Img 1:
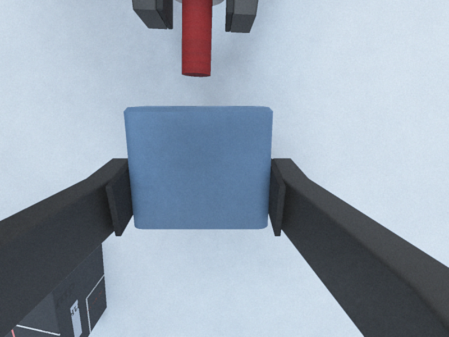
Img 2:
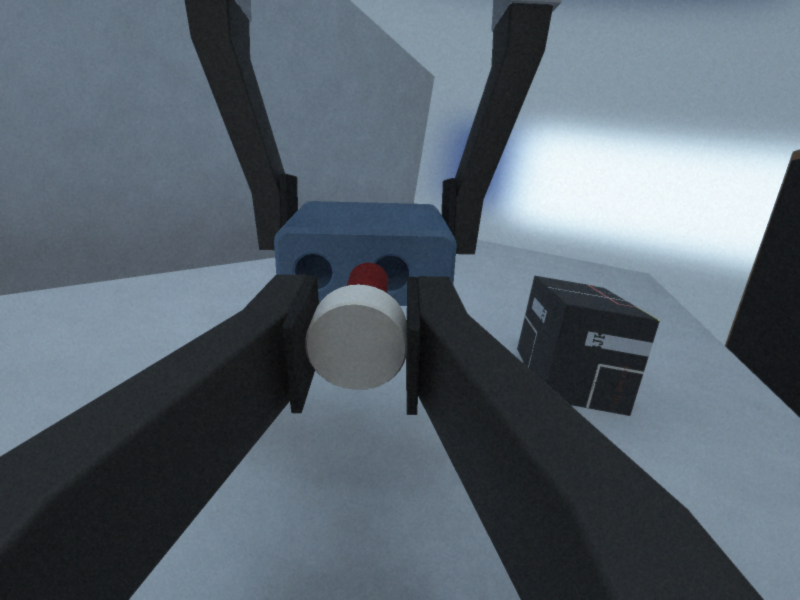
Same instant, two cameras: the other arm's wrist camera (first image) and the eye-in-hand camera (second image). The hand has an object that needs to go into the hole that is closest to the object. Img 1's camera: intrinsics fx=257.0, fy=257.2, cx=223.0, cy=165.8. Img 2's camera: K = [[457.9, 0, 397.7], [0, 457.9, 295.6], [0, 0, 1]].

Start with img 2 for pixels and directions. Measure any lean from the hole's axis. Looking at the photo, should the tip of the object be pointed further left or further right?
It should be pointed further left.
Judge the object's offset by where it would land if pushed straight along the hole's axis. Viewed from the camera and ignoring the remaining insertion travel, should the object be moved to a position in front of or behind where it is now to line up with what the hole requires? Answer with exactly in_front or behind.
behind
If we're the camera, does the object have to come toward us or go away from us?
away from us
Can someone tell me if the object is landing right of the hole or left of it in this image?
It's landing left of it.
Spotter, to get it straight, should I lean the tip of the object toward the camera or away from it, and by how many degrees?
Away from the camera, 3.0°
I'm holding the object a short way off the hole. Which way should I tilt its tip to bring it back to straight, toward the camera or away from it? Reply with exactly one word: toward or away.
away
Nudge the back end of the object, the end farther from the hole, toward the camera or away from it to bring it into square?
Toward the camera
